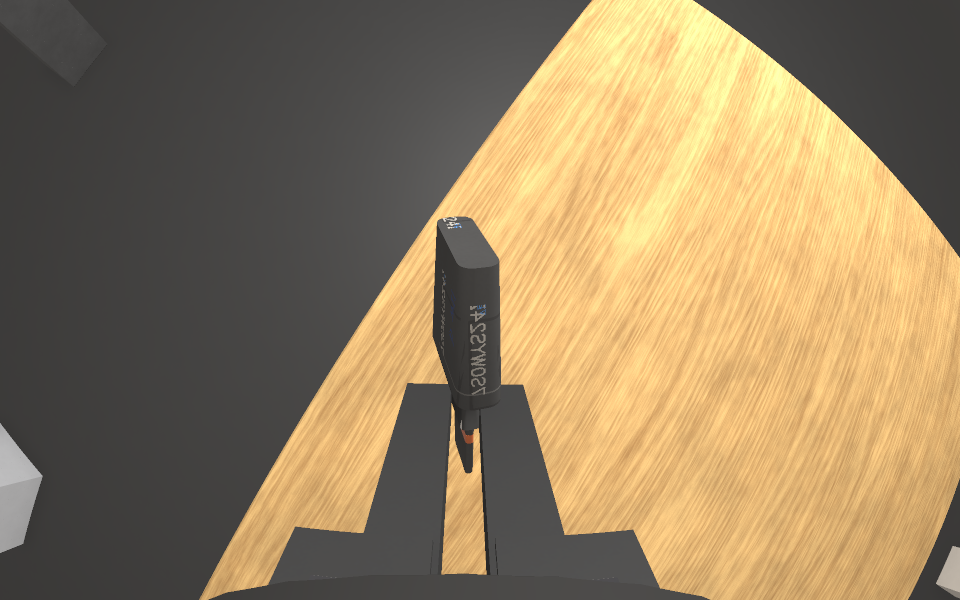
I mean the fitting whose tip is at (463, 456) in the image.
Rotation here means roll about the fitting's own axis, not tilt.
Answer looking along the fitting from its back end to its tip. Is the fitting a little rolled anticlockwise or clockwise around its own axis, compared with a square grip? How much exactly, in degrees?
Anticlockwise, 15 deg
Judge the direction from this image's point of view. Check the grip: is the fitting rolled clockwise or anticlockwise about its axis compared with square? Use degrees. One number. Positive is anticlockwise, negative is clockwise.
15
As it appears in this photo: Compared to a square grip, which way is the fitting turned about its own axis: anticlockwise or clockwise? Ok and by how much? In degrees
Anticlockwise, 15 deg
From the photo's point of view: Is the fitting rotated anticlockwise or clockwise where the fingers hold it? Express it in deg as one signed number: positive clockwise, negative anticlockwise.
-15
